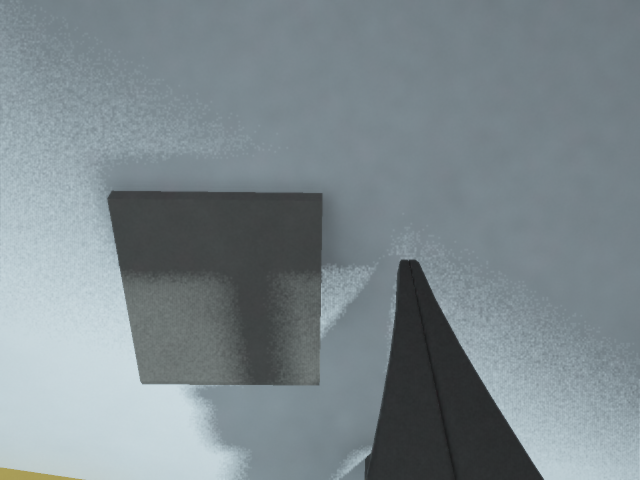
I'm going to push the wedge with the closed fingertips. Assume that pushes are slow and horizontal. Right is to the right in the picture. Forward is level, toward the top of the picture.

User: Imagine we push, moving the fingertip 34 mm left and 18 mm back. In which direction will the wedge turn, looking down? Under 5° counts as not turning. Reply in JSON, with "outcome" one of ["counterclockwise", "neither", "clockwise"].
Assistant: {"outcome": "clockwise"}

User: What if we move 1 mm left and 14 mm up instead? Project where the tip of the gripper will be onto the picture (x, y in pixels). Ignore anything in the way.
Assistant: (410, 311)
